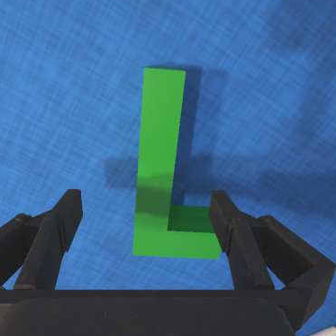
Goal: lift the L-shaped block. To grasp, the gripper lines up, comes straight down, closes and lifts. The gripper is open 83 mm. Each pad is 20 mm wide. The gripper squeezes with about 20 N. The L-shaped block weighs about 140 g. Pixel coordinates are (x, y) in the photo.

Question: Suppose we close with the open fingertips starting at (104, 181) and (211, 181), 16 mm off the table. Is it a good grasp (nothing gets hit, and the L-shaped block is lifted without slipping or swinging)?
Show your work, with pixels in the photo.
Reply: Way in: clear.
The fingers overlap it by 19 mm from their tips.
Width at the pads: 25 mm
Once gripped, the pads press on it head-on.
Weight: about 140 g
Center of mass: (163, 181), 7 mm horizontally from the middle of where it's gripped
The pads can hold that.
Answer: Yes
